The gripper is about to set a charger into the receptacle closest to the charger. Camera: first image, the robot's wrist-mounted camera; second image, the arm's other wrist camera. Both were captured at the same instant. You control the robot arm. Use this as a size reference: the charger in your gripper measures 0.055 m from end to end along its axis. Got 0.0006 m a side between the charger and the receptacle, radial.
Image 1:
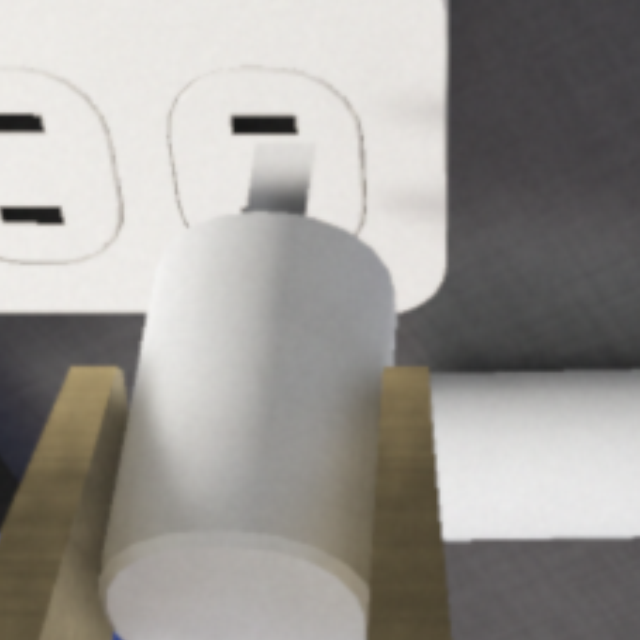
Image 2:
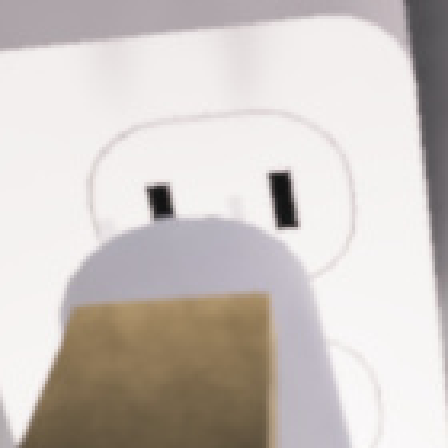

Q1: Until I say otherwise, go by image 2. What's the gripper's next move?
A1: Swing the charger's rear end 7° left, pivoting on its leading end. Shift the charger 5 mm right and 3 mm away from the camera. Then push it straight in.
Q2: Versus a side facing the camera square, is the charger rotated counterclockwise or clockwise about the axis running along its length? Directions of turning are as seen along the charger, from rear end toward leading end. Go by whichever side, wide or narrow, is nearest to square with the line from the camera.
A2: counterclockwise
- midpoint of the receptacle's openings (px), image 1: (268,172)
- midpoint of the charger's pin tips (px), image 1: (291,189)
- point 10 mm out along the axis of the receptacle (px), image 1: (260,225)
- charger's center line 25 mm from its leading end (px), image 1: (269,362)
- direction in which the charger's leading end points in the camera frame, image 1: [0.03, -0.80, 0.60]
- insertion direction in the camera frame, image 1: [0.01, -0.72, 0.69]
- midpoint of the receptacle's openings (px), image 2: (223,207)
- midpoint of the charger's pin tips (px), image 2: (175,231)
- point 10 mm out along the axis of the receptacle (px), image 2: (222,261)
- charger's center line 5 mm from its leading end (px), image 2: (179,259)
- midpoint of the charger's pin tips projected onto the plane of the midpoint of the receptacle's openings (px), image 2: (178,182)
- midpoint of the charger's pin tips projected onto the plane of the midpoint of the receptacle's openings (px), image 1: (297,142)
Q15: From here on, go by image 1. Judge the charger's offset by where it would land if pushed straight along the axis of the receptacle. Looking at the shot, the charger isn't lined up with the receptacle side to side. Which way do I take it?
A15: Left
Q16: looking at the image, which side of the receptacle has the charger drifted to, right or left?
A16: right
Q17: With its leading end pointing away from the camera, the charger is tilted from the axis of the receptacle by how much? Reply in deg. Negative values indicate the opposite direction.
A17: -7
